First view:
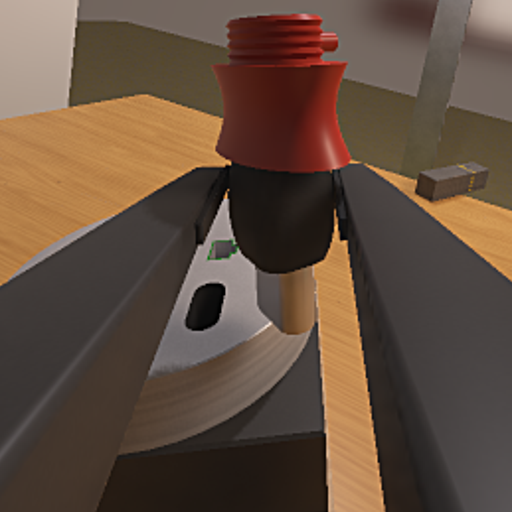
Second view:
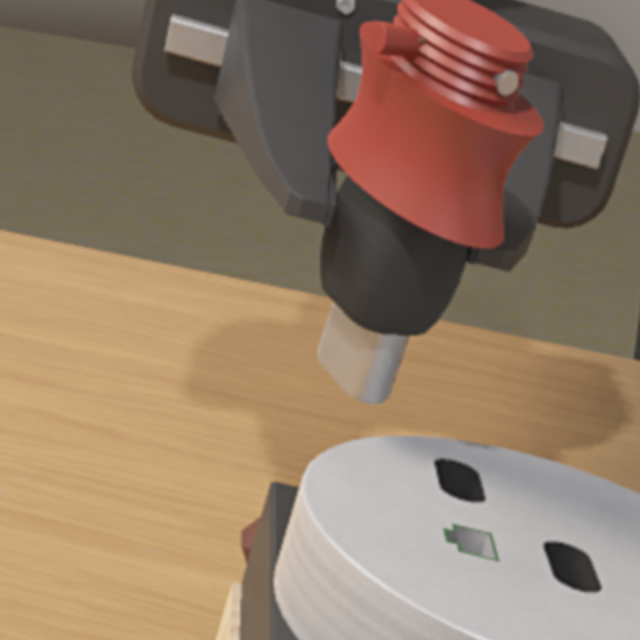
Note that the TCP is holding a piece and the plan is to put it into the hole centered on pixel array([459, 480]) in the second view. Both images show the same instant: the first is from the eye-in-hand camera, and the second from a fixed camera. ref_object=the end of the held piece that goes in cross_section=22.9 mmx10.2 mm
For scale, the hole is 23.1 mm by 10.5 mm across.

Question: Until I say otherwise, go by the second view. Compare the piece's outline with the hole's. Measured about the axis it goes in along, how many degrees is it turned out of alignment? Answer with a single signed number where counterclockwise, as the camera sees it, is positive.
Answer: +29 degrees
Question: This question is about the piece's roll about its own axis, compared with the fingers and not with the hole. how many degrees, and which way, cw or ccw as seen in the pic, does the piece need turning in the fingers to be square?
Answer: 30° cw
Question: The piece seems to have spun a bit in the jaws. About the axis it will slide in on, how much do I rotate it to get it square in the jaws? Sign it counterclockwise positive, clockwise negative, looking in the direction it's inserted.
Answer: -30°
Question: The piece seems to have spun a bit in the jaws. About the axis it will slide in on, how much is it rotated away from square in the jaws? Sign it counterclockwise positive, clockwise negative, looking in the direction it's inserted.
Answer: 30°
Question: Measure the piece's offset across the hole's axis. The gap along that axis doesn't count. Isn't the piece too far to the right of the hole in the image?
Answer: No
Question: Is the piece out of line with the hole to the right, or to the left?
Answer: left
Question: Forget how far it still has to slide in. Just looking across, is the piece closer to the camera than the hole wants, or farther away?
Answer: farther away
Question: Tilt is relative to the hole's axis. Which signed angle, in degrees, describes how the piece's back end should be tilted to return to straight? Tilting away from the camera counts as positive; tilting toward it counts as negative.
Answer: +8°
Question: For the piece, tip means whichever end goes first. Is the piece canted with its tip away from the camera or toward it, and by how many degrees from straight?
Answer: Tip away from the camera, 8°
